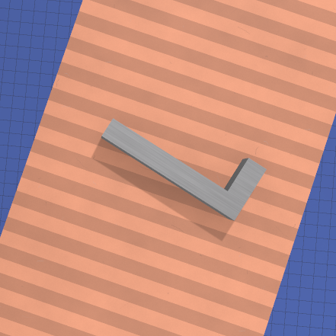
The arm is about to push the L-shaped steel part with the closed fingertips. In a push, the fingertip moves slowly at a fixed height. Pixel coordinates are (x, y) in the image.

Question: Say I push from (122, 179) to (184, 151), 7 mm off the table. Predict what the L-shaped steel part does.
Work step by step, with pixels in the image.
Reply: In the image, it goes mostly right.
The center of mass is at (186, 171).
The push's line passes above the center of mass.
Pushing right, above the center of mass, turns it clockwise.
Answer: It slides, and turns clockwise by about 25° (seen from above).
